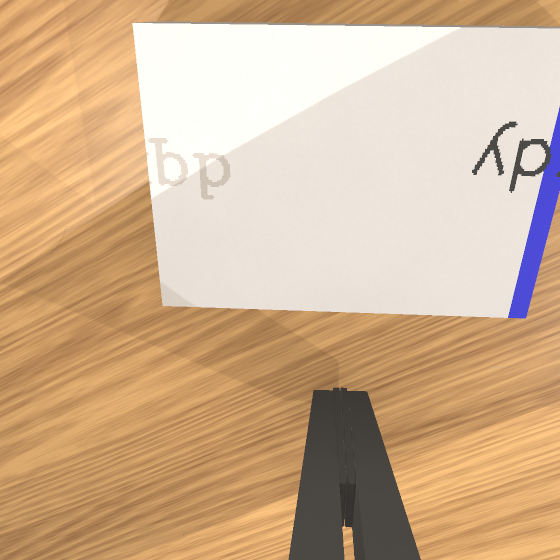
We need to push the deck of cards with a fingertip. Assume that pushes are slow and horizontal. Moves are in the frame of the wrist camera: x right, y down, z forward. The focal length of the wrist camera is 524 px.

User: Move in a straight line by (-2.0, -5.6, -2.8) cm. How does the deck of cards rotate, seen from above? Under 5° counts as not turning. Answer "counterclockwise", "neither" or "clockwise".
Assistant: clockwise

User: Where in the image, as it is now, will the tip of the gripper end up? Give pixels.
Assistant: (262, 188)

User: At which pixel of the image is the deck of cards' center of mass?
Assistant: (348, 175)
